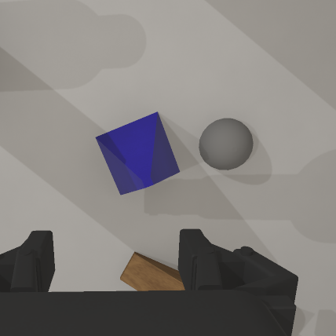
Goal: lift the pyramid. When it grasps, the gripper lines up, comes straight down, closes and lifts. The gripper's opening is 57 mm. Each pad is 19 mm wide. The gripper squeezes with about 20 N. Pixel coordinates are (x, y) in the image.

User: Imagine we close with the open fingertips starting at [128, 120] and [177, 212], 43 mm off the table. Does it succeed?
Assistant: Yes.
